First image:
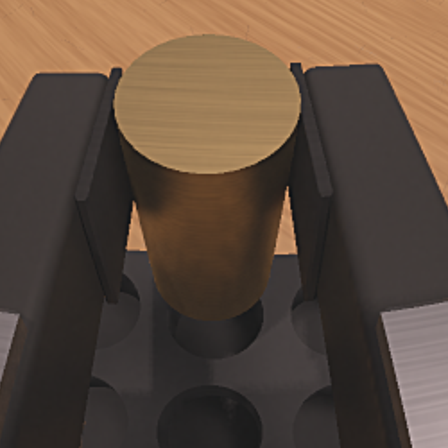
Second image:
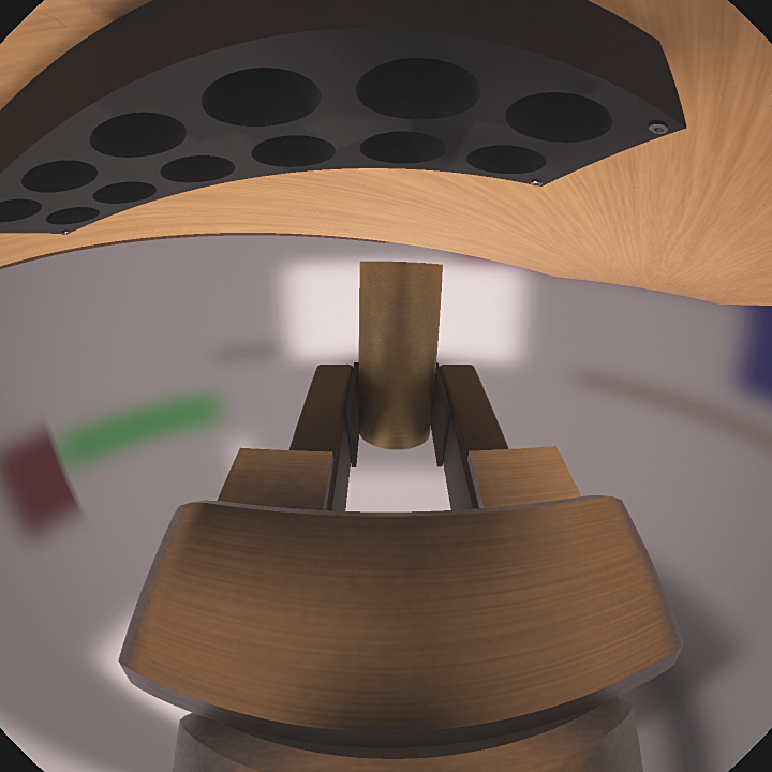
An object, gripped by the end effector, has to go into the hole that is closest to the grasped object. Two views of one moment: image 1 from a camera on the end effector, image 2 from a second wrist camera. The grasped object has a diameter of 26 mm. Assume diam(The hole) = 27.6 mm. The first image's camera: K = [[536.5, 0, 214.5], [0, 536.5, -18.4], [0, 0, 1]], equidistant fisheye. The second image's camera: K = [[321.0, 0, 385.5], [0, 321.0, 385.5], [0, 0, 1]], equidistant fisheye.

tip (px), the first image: (211, 268)
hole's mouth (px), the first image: (215, 314)
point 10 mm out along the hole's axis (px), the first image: (213, 305)
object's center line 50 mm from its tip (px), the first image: (208, 136)
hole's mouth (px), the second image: (402, 149)
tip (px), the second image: (401, 262)
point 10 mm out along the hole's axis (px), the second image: (403, 176)
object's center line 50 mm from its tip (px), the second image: (395, 408)
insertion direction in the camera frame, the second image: [0.00, -0.95, -0.31]
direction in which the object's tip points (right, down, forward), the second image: [0.03, -0.93, -0.36]
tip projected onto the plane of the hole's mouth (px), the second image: (401, 149)
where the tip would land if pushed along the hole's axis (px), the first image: (216, 313)

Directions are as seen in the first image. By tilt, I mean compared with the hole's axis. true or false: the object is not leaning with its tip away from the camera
true

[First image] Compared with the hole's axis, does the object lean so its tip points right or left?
left

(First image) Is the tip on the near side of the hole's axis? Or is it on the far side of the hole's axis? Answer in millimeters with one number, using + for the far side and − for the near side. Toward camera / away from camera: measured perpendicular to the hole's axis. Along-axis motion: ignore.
0.3

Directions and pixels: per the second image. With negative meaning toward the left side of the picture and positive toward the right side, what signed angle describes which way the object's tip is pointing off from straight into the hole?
+1.8°

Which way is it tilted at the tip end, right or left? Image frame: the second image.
right

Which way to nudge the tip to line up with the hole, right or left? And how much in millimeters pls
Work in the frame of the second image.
right, 0.6 mm
